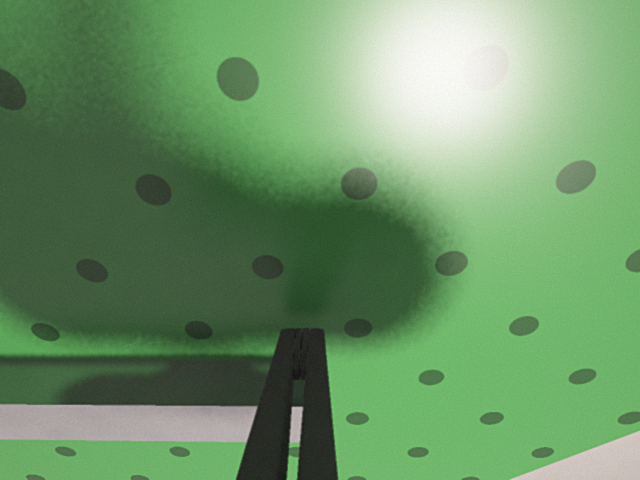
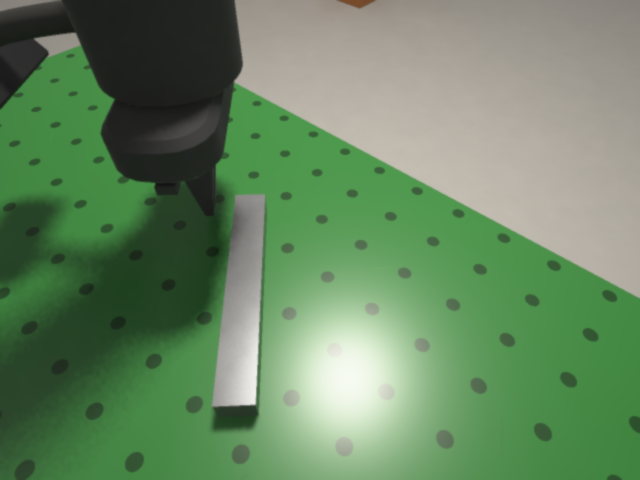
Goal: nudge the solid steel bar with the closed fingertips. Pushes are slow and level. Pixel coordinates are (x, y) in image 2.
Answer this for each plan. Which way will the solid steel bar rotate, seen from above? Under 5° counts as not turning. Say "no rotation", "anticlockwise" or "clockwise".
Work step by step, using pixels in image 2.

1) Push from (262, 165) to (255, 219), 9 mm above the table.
Center of mass: (245, 288)
The line of the push goes through the center of mass.
That leaves almost no lever to turn it.
Answer: no rotation
